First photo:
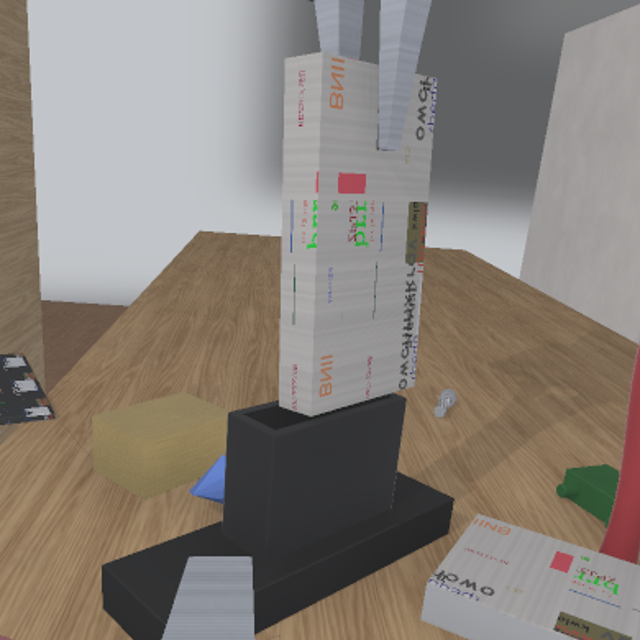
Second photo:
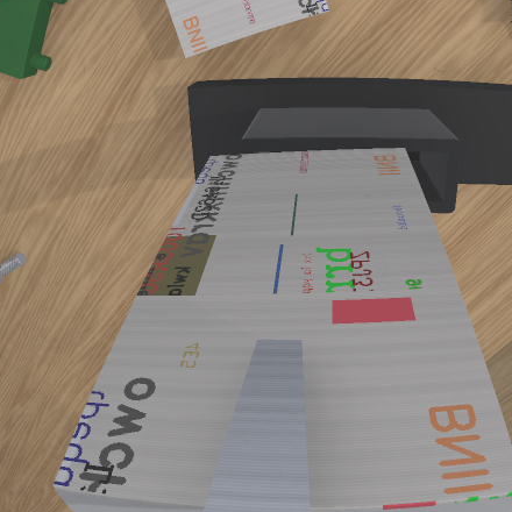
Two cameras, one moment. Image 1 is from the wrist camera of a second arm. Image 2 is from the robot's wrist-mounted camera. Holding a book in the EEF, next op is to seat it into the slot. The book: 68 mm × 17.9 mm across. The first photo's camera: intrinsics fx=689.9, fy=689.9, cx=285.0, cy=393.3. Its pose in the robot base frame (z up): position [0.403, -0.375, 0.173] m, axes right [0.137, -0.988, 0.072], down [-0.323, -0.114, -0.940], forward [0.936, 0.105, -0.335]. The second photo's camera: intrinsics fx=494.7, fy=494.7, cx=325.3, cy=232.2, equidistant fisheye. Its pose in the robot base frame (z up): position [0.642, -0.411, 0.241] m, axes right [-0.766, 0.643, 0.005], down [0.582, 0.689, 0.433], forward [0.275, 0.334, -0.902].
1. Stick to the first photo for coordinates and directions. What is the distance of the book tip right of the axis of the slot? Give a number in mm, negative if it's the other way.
11.3
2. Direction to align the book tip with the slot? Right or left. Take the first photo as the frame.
Left
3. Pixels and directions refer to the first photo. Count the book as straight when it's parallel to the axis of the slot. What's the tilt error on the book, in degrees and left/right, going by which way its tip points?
3° right
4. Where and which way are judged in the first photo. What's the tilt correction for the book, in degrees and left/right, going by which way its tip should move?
3° left
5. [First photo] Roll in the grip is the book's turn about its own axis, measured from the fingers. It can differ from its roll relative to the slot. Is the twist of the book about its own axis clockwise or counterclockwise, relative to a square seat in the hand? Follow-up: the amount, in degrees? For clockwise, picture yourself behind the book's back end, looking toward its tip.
Counterclockwise, 2°
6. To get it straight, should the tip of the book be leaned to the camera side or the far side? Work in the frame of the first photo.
Lean it 3° to the far side.
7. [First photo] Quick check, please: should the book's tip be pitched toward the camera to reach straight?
No
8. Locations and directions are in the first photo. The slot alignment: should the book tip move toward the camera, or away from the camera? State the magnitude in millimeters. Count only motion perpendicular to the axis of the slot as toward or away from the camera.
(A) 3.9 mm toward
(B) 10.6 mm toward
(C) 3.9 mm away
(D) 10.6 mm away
B
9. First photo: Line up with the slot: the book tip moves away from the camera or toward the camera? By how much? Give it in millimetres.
Toward, 10.6 mm
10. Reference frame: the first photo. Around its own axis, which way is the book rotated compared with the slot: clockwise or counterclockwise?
Counterclockwise
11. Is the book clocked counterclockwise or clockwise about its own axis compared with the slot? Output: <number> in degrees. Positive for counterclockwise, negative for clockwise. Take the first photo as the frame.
2
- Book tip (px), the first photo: [350, 395]
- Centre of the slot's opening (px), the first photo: [322, 405]
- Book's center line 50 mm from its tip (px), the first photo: [356, 277]
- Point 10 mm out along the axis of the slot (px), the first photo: [324, 382]
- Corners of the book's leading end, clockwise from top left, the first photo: [278, 406], [382, 378], [414, 386], [310, 416]
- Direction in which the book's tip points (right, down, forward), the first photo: [-0.02, 0.96, 0.27]
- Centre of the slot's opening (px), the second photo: [351, 176]
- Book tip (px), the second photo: [308, 174]
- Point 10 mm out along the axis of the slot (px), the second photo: [353, 186]
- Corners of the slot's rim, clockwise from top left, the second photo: [253, 151], [448, 152], [443, 201], [256, 201]
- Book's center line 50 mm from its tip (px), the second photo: [302, 250]
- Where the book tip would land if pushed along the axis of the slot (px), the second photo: [308, 173]
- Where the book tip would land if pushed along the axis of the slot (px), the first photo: [350, 399]
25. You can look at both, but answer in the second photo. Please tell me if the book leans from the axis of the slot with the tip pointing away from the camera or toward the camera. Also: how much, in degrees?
Toward, 5°
